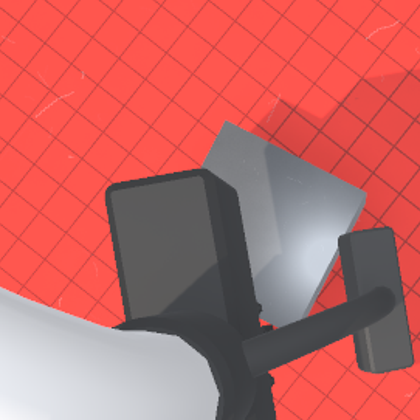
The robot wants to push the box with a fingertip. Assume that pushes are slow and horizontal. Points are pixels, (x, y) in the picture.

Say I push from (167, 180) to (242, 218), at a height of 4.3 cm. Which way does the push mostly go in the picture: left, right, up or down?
right

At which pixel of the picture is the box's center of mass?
(265, 230)

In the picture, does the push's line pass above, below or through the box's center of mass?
Through it

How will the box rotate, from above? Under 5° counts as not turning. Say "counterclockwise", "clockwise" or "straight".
straight
